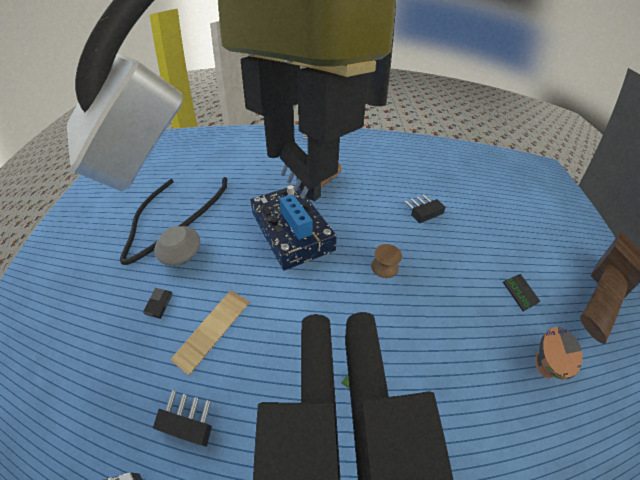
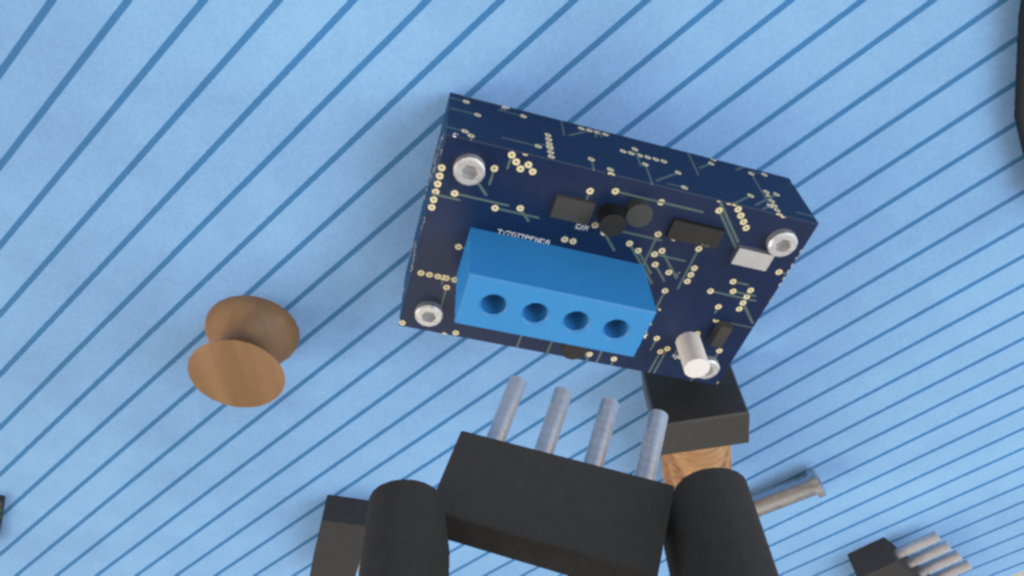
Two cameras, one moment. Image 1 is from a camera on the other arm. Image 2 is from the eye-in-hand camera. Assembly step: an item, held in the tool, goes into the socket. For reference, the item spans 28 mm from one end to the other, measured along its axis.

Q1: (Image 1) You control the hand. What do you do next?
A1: Swing the item's back end 19.5° to the left and 10.2° further from the camera, pivoting on its leading end. Roll it 17.0° clockwise, as seen from its back end. Move the item 1.2 mm to the right and 3.6 mm nearer to the camera. Then guide it straight in.
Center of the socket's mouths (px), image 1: (295, 208)
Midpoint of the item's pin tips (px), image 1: (292, 185)
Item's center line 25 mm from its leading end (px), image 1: (303, 160)
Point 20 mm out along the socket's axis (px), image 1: (294, 187)
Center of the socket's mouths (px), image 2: (555, 318)
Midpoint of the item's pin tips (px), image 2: (586, 397)
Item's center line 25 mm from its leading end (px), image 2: (544, 535)
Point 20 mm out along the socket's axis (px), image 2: (565, 397)
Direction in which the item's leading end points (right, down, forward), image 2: [0.31, -0.70, 0.64]
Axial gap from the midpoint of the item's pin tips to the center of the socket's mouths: 19.1 mm
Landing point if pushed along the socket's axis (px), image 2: (575, 323)
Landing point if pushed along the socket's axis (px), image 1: (293, 205)

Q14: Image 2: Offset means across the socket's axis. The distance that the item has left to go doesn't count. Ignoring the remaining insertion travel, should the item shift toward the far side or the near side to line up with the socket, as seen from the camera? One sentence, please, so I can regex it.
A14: It should shift toward the near side.

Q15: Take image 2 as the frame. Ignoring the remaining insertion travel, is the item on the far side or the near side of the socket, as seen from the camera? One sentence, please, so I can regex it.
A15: It is on the far side.
